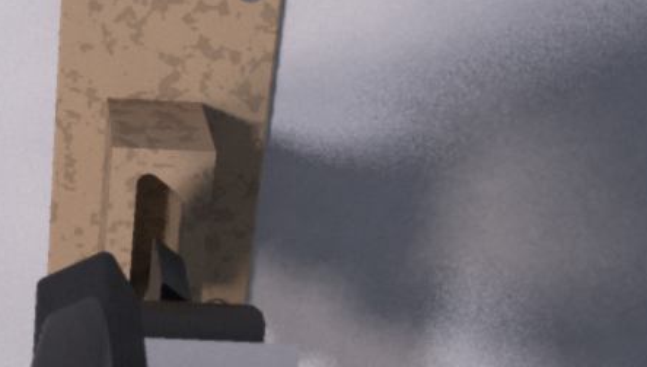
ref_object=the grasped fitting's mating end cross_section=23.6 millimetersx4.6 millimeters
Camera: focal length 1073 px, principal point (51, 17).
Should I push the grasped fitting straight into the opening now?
Yes. It's lined up and straight, so slide it straight in.

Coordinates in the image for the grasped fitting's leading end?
(159, 285)

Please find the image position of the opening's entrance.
(155, 252)

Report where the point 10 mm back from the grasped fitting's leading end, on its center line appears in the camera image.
(165, 324)

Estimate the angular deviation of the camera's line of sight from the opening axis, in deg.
30.8

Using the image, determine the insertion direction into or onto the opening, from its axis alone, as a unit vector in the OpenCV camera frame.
[0.01, -0.31, 0.95]

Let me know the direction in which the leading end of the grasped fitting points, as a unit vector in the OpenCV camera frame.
[0.01, -0.31, 0.95]

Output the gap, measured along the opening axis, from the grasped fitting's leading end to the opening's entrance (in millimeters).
8.0

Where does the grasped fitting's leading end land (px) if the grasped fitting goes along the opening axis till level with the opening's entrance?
(154, 256)
